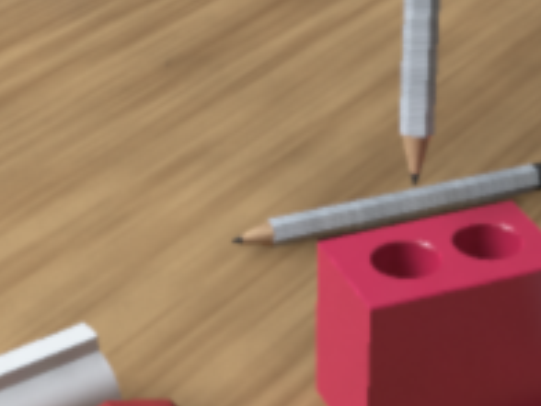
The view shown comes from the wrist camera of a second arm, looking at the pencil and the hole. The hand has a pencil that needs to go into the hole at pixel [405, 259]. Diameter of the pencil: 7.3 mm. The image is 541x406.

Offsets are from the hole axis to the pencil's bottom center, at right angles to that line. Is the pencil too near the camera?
No
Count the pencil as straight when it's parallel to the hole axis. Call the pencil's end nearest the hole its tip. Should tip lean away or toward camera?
away
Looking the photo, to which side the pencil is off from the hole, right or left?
Right
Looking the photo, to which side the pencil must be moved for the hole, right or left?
Left
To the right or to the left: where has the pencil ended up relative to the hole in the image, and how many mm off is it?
To the right, 1 mm
